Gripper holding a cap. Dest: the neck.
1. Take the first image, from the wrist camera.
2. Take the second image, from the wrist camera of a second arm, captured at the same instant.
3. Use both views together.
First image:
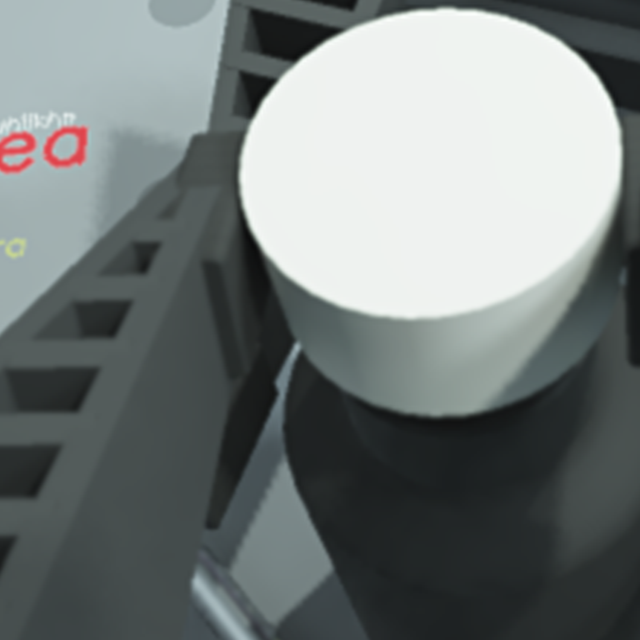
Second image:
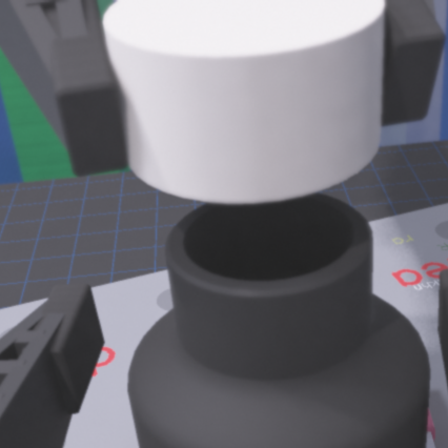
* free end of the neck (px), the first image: (457, 307)
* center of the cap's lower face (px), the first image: (450, 261)
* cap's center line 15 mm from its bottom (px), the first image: (434, 182)
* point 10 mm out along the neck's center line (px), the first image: (448, 264)
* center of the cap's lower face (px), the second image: (252, 141)
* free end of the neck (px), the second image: (268, 234)
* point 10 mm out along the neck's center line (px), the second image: (264, 177)
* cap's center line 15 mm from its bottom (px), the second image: (245, 43)
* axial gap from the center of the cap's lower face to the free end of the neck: 15.0 mm
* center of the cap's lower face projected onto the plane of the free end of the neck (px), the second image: (259, 227)
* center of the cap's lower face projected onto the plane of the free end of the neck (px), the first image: (463, 325)

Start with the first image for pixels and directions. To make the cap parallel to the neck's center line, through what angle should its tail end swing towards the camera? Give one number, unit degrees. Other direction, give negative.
2

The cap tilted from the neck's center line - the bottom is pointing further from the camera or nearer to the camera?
nearer

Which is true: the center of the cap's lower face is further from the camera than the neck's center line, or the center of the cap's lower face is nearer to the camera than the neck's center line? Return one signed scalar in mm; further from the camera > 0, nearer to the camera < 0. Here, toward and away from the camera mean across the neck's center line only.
-2.6

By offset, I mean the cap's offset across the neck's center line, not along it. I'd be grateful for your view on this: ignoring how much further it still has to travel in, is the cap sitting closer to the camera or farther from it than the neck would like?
closer

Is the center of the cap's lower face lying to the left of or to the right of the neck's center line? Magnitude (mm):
0.3 mm right

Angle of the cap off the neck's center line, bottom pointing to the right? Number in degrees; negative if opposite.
0

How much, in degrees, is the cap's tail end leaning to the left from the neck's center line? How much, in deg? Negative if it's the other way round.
0
